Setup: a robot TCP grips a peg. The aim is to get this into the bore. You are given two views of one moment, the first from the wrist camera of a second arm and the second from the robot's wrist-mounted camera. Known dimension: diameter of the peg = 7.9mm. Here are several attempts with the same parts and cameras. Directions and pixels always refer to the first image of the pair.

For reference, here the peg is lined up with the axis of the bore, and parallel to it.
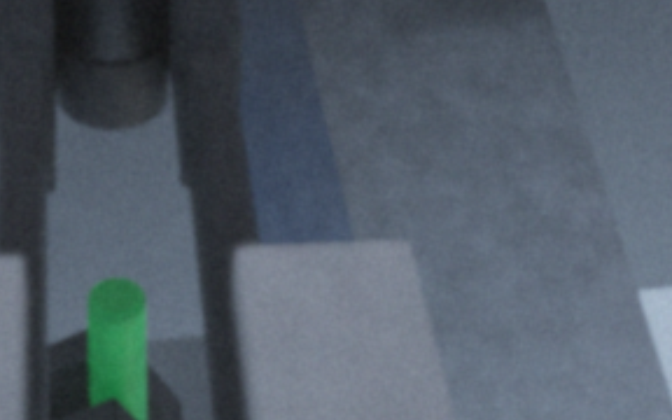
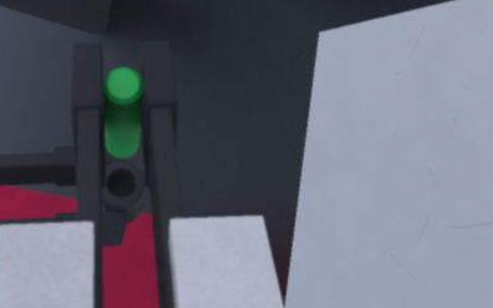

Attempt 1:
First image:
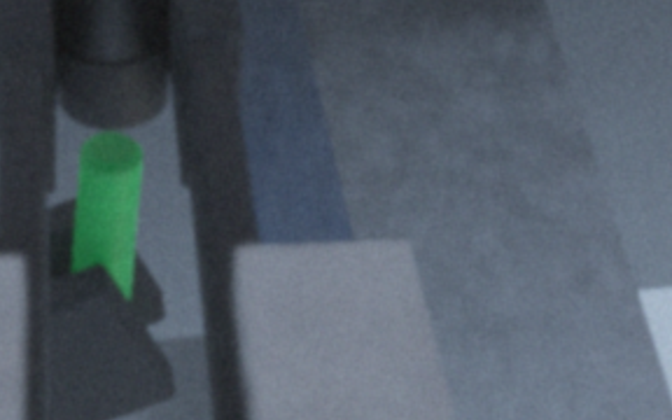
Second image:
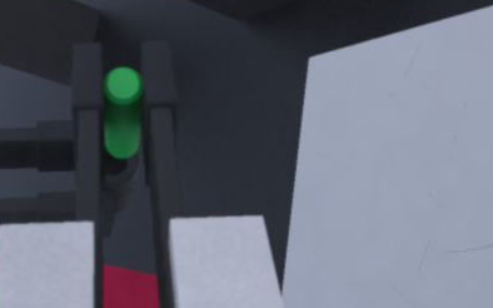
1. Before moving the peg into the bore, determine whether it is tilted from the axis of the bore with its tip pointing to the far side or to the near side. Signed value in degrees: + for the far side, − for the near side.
+2
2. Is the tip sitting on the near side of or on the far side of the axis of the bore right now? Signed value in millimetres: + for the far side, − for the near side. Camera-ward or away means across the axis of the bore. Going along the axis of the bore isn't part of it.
+2.2

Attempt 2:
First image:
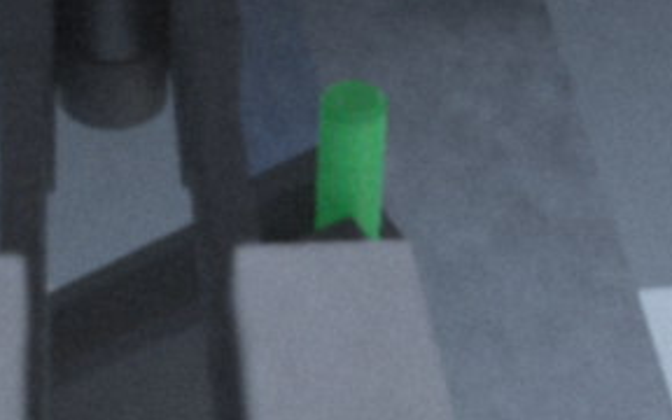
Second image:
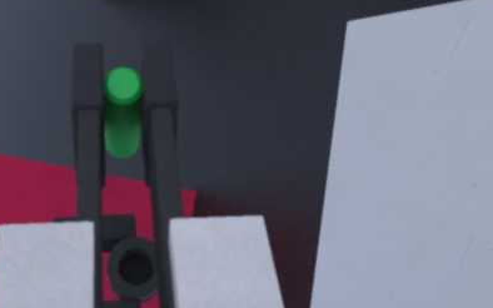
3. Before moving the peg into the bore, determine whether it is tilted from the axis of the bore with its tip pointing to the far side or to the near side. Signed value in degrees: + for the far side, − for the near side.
-1
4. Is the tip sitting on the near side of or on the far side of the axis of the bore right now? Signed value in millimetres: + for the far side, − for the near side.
+2.3

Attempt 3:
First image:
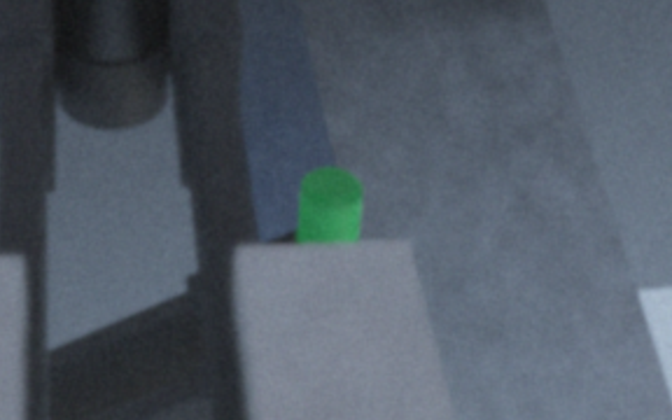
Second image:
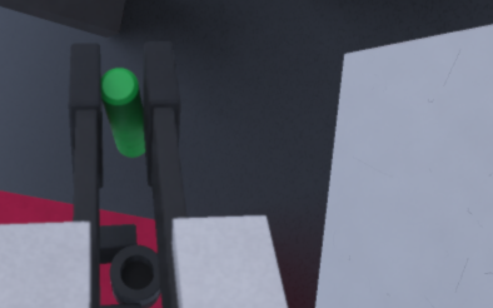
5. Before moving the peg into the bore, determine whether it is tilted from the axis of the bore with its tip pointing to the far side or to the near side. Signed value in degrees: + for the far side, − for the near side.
+5
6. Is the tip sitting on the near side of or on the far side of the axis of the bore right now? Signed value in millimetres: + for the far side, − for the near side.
+4.3

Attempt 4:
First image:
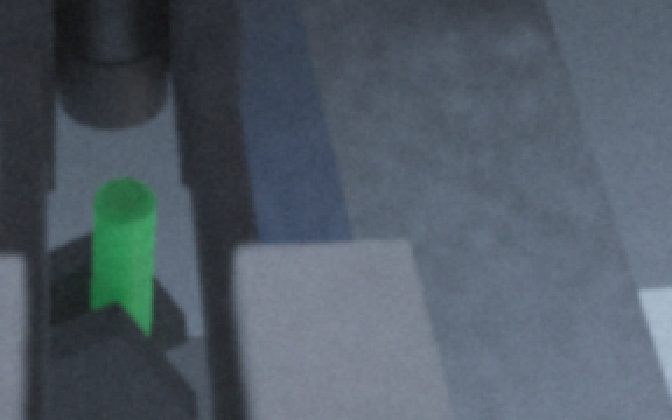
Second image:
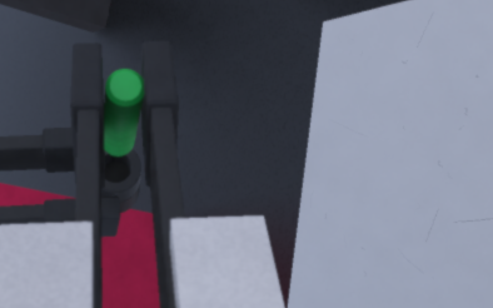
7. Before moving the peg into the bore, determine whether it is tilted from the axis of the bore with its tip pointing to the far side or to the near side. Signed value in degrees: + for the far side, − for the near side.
-2
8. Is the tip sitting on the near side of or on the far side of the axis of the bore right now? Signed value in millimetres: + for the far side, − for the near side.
+0.7
